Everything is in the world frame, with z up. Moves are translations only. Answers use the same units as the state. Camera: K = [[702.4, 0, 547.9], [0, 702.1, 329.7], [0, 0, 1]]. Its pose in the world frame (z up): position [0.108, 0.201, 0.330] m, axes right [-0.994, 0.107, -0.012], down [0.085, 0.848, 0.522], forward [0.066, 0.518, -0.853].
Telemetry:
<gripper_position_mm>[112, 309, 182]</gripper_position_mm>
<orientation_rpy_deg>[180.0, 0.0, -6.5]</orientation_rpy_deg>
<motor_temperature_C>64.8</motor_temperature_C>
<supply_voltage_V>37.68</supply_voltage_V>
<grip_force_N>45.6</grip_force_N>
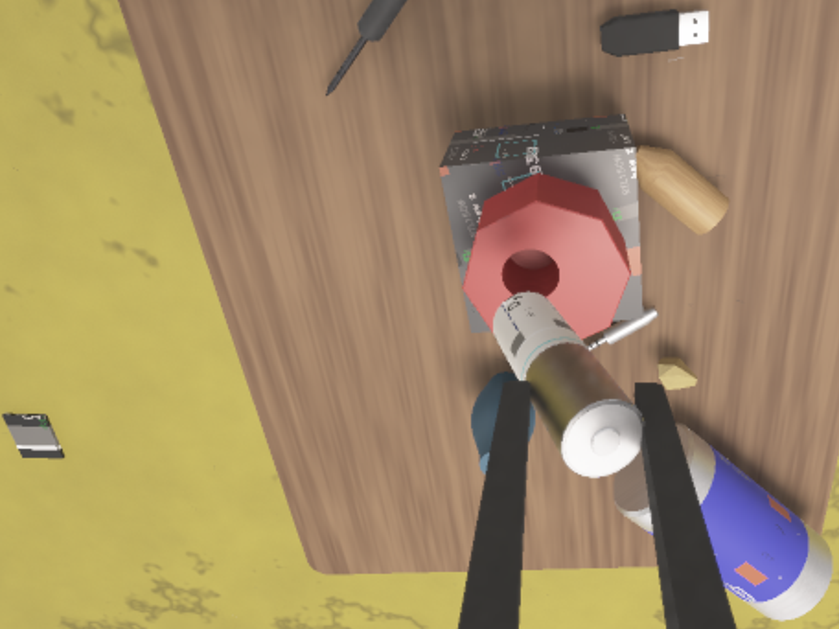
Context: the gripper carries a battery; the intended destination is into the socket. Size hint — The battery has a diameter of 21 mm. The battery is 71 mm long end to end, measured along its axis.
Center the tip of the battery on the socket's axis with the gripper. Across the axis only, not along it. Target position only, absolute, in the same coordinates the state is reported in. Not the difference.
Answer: [112, 314, 182]
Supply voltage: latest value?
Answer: 37.68 V
